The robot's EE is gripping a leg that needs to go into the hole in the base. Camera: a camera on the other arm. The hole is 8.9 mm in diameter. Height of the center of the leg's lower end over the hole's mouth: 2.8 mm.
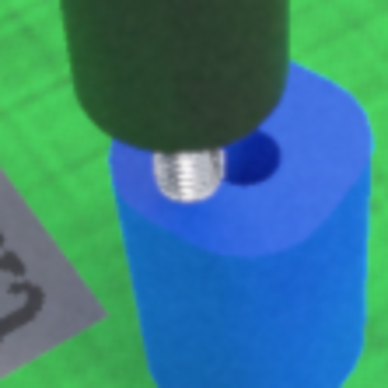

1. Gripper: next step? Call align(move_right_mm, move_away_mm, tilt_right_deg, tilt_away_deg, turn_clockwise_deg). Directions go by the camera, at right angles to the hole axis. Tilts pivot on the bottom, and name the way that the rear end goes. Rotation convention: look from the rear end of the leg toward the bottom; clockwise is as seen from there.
align(6.9, 4.1, -2, 0, 0)

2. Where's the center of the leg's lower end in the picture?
[188, 176]

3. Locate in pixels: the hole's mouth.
[245, 156]

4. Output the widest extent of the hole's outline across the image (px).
73 px

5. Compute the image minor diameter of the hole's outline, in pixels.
58 px

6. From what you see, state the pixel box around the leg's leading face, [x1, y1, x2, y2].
[156, 150, 221, 202]

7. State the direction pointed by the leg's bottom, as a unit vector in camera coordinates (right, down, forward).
[-0.02, 0.60, 0.80]

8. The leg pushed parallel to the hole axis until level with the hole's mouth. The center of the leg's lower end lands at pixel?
[190, 189]

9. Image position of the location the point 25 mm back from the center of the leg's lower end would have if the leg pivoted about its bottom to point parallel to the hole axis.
[170, 33]
